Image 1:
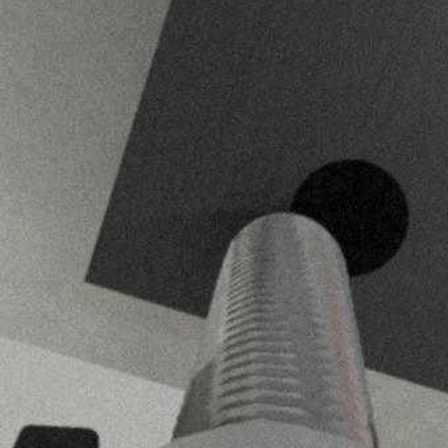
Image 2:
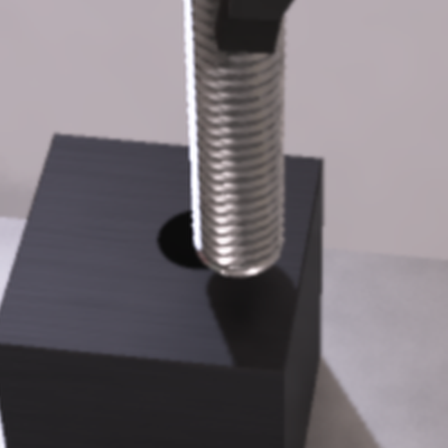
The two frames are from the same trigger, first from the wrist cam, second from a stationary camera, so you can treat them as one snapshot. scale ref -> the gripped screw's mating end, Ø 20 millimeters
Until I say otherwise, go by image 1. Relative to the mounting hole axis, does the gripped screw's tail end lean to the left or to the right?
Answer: left
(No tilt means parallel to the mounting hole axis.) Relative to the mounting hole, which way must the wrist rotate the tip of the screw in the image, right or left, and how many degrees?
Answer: Left, 4 degrees
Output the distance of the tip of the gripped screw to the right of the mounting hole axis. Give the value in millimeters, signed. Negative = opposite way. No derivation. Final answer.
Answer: -11.4
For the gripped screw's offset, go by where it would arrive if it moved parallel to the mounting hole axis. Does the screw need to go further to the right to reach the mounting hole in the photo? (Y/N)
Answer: Y
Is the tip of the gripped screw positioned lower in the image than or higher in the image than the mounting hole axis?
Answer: lower
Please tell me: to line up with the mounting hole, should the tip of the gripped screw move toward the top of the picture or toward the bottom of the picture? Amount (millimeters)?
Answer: up, 6.9 mm
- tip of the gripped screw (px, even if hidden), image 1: [284, 269]
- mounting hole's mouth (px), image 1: [349, 218]
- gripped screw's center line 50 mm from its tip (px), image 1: [278, 385]
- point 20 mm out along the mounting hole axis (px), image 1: [365, 246]
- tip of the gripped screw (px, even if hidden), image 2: [239, 246]
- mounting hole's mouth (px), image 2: [201, 239]
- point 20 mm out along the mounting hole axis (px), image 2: [198, 172]
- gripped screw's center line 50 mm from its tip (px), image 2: [236, 77]
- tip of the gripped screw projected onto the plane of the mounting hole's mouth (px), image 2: [239, 269]
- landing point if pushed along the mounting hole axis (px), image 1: [281, 259]
